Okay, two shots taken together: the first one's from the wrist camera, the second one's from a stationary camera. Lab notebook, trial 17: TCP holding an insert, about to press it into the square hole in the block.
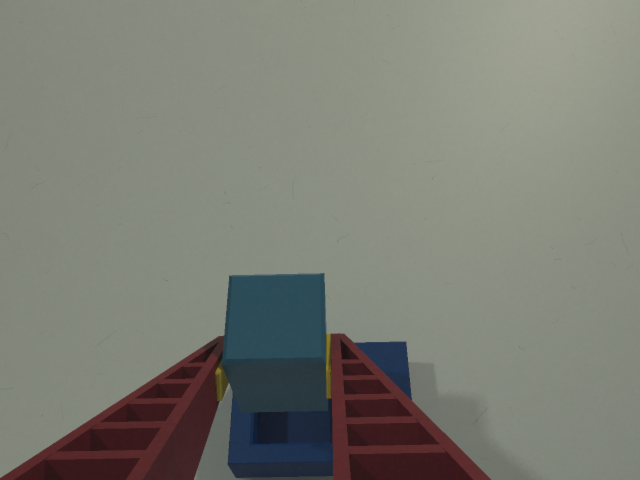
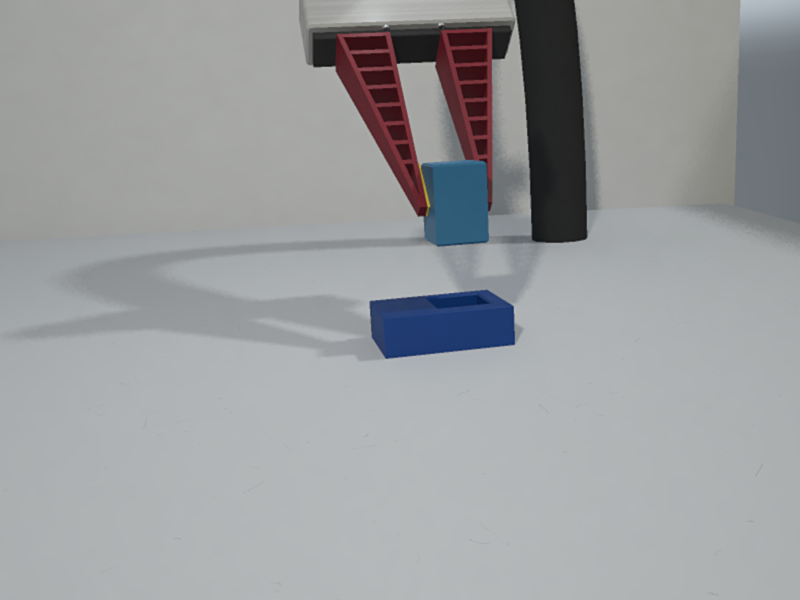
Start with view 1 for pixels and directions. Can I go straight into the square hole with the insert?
Yes. It's lined up and straight, so push it straight in.
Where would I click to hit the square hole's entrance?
(291, 404)
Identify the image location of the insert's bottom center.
(285, 371)
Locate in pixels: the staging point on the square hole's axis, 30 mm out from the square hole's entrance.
(286, 375)
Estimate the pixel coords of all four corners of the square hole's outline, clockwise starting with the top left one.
(256, 369), (328, 367), (330, 441), (252, 443)
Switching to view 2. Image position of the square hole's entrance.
(458, 300)
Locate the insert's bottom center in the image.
(456, 241)
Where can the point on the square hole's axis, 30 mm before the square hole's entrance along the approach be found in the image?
(456, 246)
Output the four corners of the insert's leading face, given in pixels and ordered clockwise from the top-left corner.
(427, 240), (472, 236), (486, 242), (438, 246)
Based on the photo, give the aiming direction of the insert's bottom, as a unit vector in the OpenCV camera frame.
[0.06, 0.97, 0.22]
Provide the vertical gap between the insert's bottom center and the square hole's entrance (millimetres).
32
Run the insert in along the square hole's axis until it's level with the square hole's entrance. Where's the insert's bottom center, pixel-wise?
(458, 300)
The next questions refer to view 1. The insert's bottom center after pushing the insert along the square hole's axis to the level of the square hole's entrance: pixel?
(291, 403)
